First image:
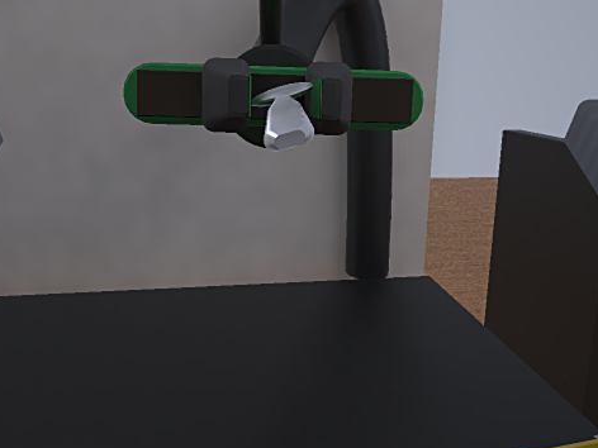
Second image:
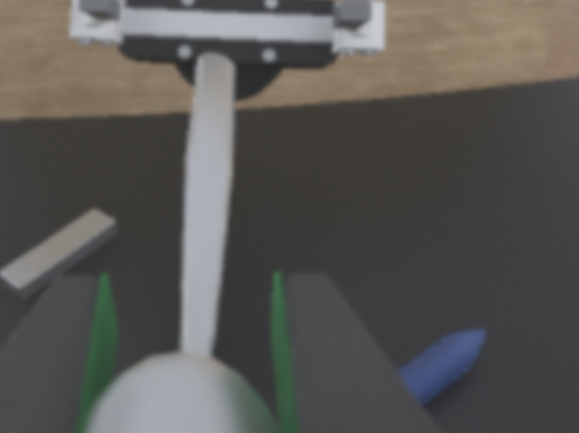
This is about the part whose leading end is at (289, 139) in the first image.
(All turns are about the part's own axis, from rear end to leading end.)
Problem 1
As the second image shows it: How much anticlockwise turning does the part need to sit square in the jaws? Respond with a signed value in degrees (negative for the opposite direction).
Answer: 18

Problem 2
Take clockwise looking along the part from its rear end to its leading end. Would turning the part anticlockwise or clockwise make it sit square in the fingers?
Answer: anticlockwise
